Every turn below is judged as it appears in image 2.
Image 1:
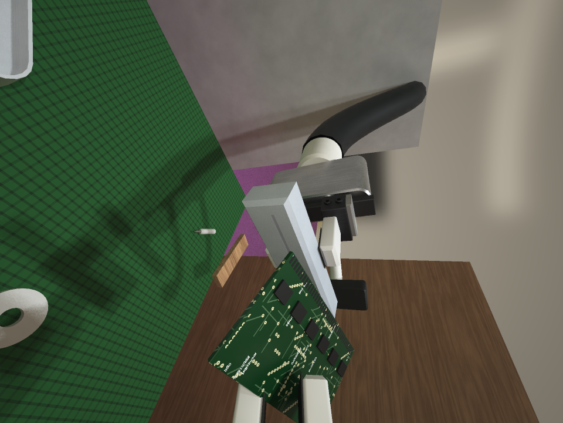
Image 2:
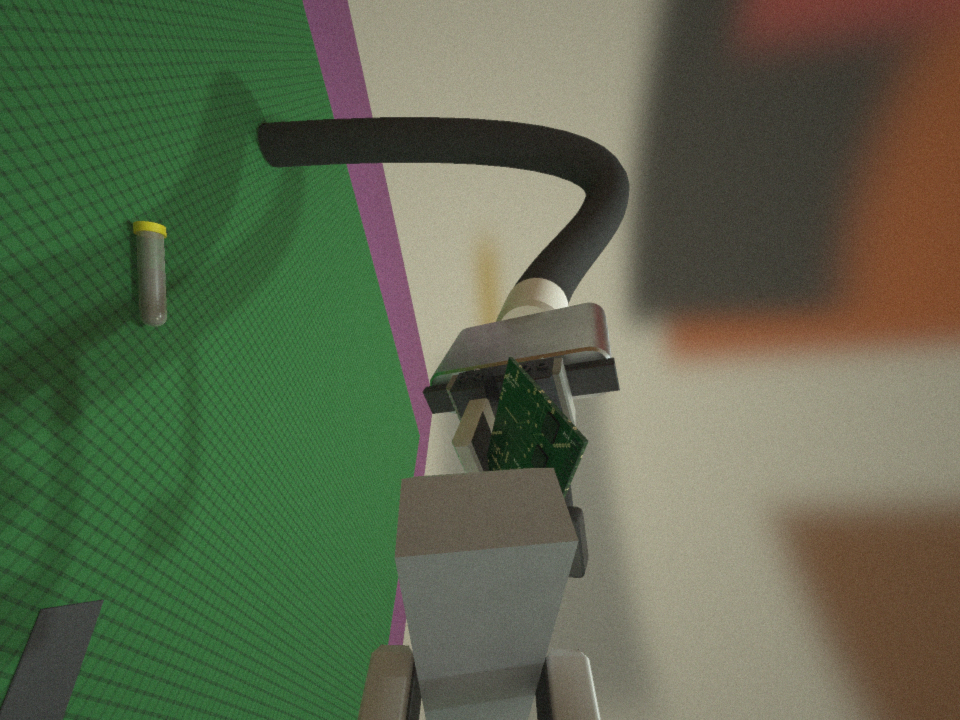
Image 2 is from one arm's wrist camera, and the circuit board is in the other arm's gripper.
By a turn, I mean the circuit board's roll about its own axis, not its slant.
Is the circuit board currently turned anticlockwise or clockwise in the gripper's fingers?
clockwise
